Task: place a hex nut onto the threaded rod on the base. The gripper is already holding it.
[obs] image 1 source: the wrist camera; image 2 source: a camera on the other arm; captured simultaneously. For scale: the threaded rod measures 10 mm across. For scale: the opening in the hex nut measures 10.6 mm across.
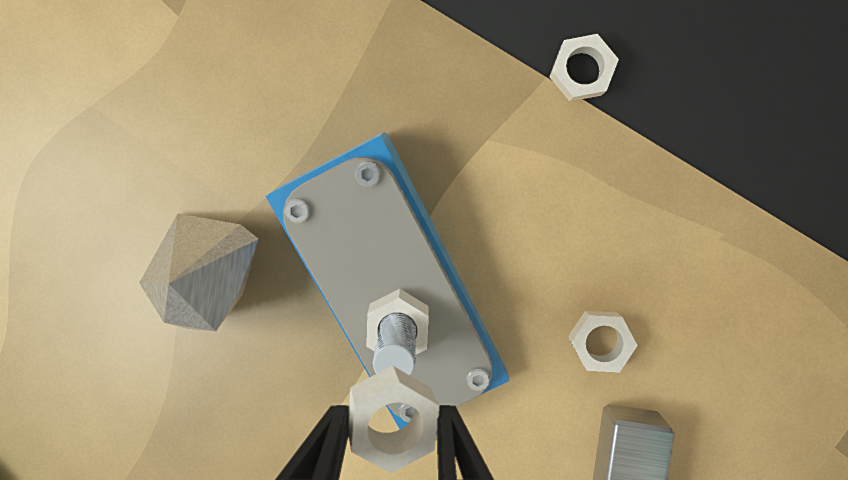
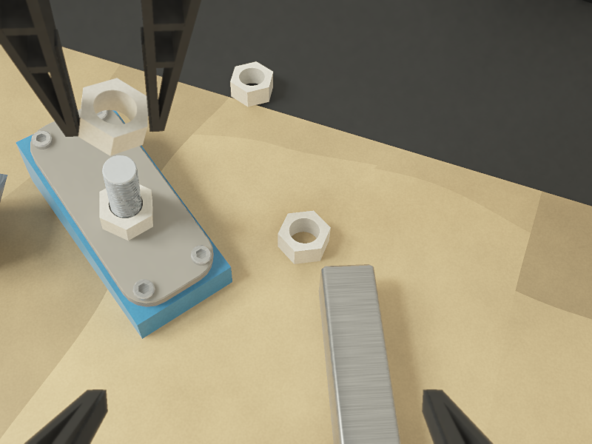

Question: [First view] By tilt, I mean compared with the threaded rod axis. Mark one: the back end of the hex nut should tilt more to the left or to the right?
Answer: left
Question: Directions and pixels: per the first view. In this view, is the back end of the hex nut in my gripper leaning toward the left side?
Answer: No
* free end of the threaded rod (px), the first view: (393, 364)
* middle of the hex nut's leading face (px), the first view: (388, 408)
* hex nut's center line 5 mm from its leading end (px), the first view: (392, 420)
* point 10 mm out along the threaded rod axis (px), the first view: (391, 383)
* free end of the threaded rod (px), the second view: (119, 168)
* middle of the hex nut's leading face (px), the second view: (111, 126)
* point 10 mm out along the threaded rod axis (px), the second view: (116, 150)
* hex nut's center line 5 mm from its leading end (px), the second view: (113, 115)
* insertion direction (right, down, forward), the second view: [-0.14, 0.44, 0.89]
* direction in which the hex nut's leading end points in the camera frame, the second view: [-0.33, 0.46, 0.83]
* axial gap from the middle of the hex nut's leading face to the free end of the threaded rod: 21.5 mm
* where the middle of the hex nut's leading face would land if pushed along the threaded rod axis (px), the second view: (119, 168)
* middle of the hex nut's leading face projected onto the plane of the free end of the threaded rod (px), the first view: (393, 364)
